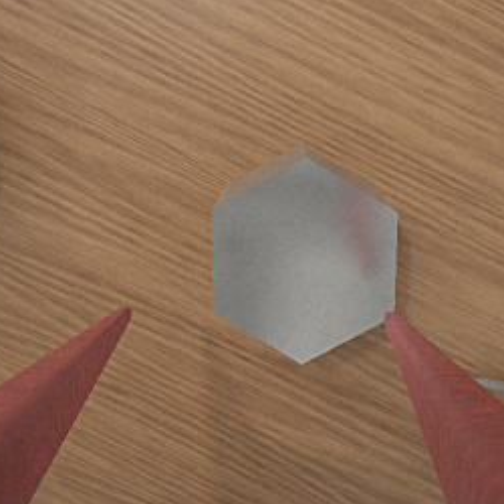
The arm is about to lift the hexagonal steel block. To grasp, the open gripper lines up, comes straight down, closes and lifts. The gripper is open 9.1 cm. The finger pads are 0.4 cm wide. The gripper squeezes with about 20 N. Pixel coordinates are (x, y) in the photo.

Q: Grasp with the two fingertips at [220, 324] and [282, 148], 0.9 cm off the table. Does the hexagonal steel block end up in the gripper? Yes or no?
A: No
